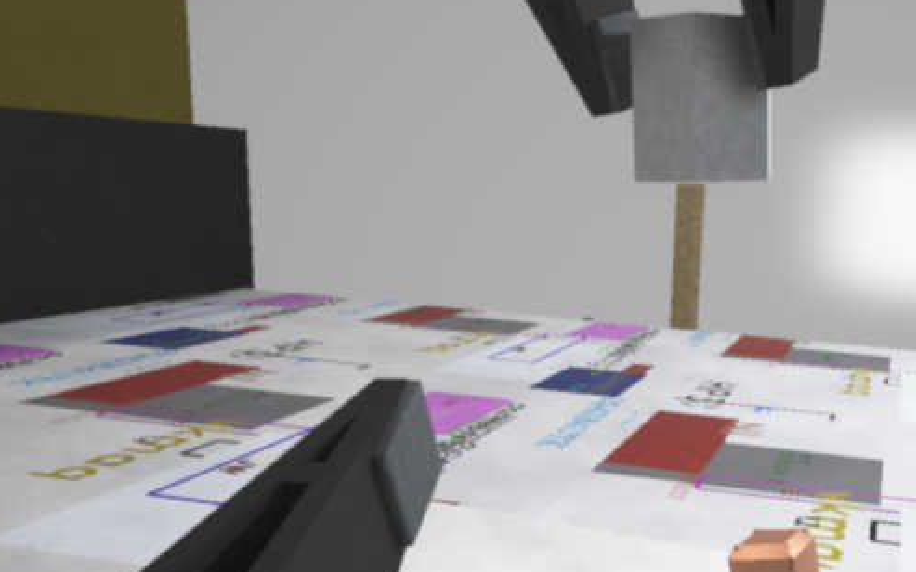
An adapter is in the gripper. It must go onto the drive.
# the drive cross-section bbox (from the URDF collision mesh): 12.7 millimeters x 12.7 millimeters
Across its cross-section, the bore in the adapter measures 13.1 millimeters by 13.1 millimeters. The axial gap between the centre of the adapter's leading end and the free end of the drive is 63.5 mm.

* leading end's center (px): (705, 182)
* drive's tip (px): (770, 536)
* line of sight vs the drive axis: 73°
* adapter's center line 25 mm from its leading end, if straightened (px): (682, 32)
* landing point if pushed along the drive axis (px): (759, 537)
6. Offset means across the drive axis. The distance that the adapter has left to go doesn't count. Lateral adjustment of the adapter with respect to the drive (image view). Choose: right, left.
Right
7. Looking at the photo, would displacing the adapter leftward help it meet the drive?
No
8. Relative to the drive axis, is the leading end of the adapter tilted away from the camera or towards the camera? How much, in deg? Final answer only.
away, 7°
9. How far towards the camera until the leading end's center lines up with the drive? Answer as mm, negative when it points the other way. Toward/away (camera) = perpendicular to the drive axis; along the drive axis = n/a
+0.7
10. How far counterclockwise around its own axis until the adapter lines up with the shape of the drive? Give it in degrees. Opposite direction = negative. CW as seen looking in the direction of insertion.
-19
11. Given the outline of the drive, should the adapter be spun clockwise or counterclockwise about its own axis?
clockwise
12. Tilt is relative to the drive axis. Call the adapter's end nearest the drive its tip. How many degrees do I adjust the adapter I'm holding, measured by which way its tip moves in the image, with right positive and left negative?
8°
